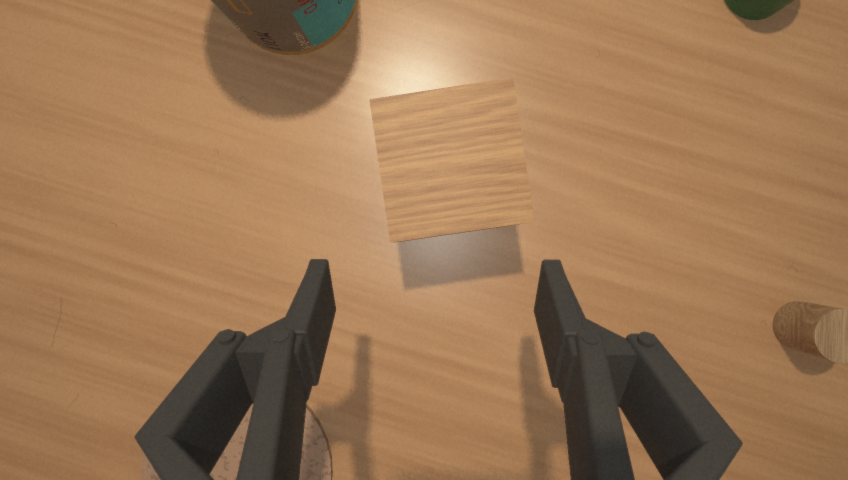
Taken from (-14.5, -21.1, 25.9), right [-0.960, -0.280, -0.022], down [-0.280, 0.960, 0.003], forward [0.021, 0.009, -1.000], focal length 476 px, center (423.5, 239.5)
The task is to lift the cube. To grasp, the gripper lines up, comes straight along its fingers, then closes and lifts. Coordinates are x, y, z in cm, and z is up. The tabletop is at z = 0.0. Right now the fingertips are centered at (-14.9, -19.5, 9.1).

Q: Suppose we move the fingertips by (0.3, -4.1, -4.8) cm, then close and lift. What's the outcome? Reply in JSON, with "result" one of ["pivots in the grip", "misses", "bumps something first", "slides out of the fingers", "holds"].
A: {"result": "holds"}

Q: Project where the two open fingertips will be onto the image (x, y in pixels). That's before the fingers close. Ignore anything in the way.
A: (373, 186) and (532, 186)

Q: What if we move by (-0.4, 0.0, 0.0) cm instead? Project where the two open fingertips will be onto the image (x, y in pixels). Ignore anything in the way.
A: (344, 288) and (548, 289)

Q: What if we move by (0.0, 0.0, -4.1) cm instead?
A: (352, 276) and (516, 276)
